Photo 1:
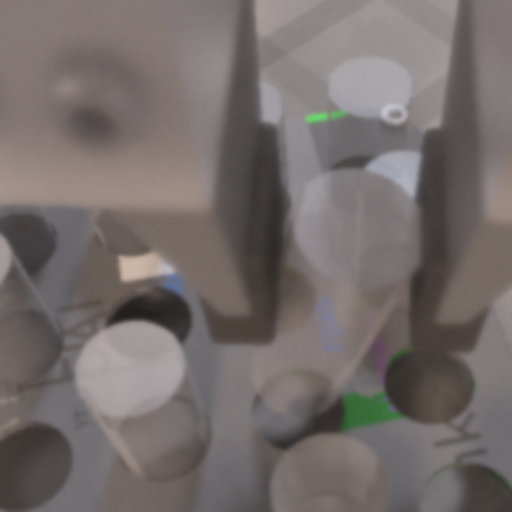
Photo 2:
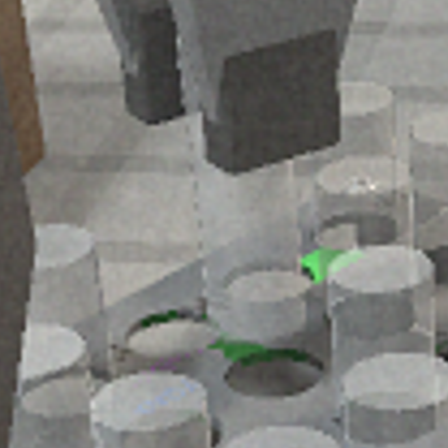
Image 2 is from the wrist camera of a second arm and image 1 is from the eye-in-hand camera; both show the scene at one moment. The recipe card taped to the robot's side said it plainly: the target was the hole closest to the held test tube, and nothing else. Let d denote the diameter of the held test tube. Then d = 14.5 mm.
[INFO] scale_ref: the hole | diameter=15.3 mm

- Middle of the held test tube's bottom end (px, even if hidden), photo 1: [297, 375]
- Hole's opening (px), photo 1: [299, 409]
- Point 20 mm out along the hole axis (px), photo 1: [294, 349]
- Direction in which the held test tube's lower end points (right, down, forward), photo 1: [-0.19, 0.37, 0.91]
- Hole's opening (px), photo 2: [275, 373]
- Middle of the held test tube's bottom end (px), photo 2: [258, 332]
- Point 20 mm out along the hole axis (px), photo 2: [264, 252]
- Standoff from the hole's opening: 8 mm
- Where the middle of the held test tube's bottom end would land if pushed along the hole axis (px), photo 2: [262, 378]
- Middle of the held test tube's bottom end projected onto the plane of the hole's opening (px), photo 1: [299, 397]
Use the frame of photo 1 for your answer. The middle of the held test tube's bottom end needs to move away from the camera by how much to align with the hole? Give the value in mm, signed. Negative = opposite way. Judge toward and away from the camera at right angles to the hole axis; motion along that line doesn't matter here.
-2
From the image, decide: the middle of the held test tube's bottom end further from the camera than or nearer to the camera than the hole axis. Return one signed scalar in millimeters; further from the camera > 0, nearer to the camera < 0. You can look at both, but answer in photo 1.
2
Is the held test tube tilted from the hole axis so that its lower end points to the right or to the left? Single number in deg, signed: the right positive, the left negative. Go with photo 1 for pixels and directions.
-10
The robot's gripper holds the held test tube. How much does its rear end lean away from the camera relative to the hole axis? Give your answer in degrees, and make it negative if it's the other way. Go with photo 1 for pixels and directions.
-7
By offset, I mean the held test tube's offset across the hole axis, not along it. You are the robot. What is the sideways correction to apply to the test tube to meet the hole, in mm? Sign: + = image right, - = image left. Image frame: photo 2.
+2 mm
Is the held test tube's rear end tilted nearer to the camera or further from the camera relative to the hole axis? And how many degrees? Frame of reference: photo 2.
Further, 12°
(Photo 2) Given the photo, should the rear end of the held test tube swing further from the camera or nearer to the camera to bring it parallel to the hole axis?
Nearer
